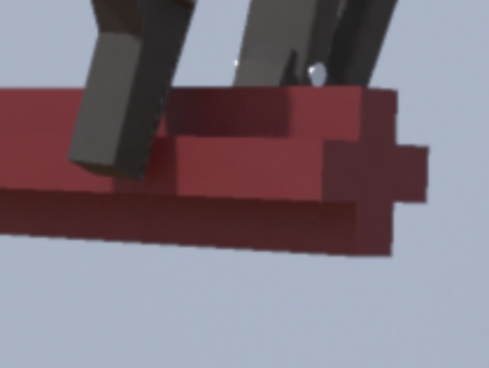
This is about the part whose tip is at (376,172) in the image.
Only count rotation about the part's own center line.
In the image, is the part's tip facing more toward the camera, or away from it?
Toward
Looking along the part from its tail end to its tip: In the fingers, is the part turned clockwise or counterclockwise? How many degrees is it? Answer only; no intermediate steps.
Clockwise, 18°
